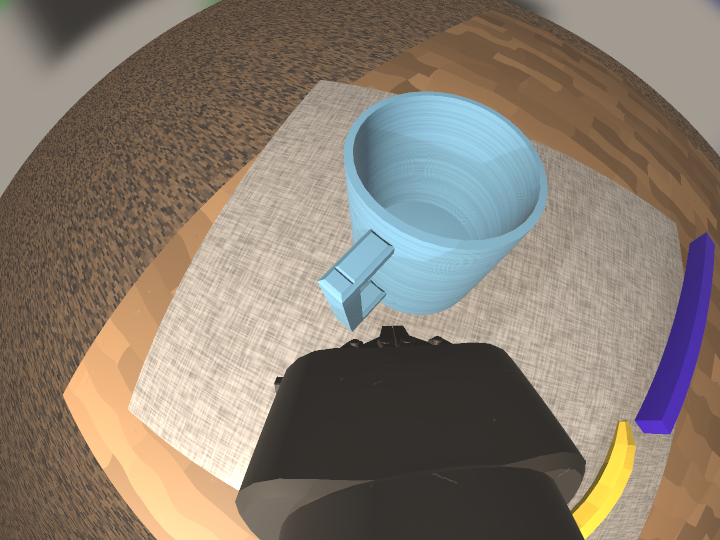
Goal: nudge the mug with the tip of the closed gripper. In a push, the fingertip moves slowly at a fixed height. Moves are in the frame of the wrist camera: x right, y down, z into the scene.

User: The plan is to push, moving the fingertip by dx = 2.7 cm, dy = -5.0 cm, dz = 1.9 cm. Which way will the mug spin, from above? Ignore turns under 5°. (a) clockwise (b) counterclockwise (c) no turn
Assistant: b
